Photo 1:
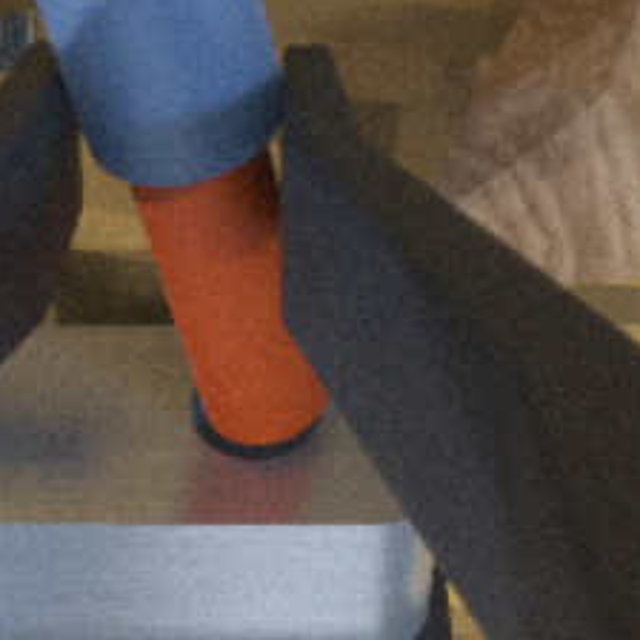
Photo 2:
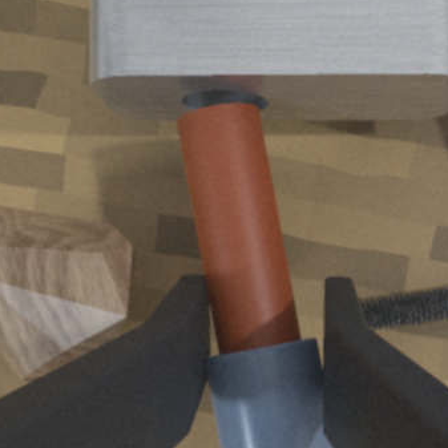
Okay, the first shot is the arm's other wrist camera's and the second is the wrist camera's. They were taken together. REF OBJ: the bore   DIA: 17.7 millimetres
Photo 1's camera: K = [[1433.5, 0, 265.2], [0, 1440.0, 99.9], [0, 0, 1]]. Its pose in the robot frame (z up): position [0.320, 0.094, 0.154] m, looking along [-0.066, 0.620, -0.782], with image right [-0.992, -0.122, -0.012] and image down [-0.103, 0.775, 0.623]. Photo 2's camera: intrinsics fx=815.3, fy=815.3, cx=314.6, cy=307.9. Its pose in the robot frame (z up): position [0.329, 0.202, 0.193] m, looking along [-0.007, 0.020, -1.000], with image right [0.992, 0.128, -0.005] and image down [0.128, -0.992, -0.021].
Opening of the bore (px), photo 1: (255, 406)
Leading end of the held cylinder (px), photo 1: (265, 393)
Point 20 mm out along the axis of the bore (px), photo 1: (252, 301)
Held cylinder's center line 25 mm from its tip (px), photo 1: (226, 259)
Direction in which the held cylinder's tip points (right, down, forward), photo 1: [0.19, 0.77, 0.61]
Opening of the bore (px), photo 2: (225, 103)
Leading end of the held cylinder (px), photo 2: (218, 116)
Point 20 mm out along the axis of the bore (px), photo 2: (225, 202)
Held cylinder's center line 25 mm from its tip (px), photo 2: (240, 239)
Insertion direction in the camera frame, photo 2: [0.00, -1.00, 0.02]
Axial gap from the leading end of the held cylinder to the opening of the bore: 3 mm
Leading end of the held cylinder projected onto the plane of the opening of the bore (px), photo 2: (218, 102)
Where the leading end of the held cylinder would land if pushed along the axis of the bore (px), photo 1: (265, 407)
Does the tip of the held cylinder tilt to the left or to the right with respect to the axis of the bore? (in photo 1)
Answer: Right
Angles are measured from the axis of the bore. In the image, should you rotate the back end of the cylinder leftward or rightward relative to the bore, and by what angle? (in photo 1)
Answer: Rightward, 10°
